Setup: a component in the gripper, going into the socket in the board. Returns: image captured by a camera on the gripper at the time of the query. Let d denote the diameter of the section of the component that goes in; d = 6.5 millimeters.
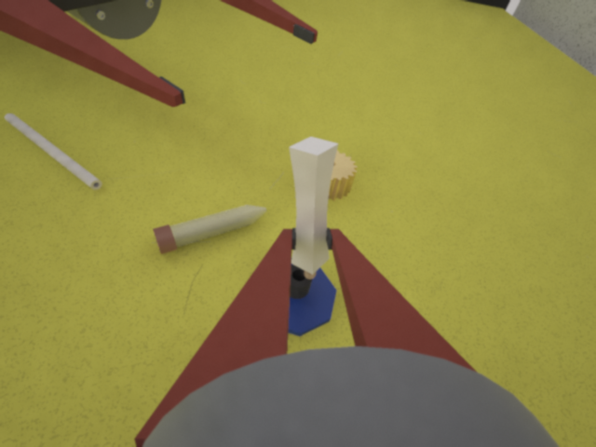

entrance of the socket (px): (298, 275)
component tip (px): (309, 275)
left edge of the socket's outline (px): (292, 273)
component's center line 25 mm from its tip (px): (311, 238)
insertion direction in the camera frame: [-0.13, 0.70, 0.71]
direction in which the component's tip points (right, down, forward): [0.00, 0.82, 0.58]

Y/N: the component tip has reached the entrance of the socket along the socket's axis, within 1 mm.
yes
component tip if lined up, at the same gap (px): (299, 274)
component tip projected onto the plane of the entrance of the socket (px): (309, 276)

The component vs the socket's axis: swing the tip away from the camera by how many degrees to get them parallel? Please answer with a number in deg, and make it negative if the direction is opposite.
8

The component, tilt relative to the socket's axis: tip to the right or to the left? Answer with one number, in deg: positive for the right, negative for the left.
9

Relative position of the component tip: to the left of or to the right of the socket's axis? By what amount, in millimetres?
right, 5.7 mm

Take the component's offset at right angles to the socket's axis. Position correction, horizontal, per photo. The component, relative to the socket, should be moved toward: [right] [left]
Left
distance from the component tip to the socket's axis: 5.8 mm
